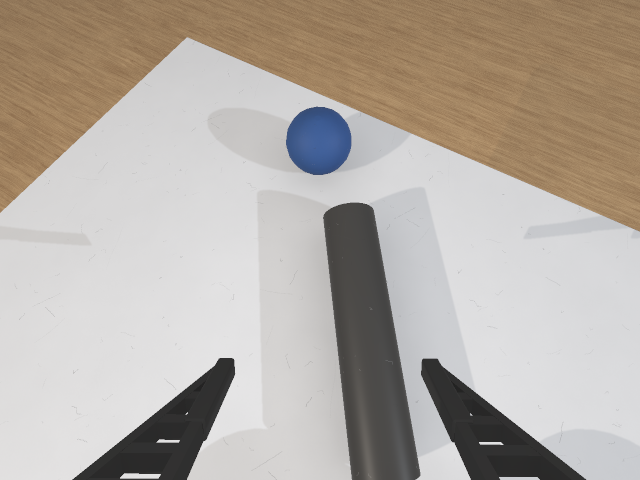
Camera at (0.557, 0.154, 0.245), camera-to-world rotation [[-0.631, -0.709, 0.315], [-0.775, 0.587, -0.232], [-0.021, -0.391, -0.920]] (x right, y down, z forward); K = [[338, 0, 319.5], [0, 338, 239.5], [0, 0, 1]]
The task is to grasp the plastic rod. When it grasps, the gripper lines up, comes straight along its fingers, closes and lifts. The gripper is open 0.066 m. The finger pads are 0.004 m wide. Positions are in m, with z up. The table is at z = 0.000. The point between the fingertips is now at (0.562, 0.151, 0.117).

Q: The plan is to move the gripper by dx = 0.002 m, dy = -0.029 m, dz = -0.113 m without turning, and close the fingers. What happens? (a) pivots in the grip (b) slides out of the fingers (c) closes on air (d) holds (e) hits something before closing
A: d
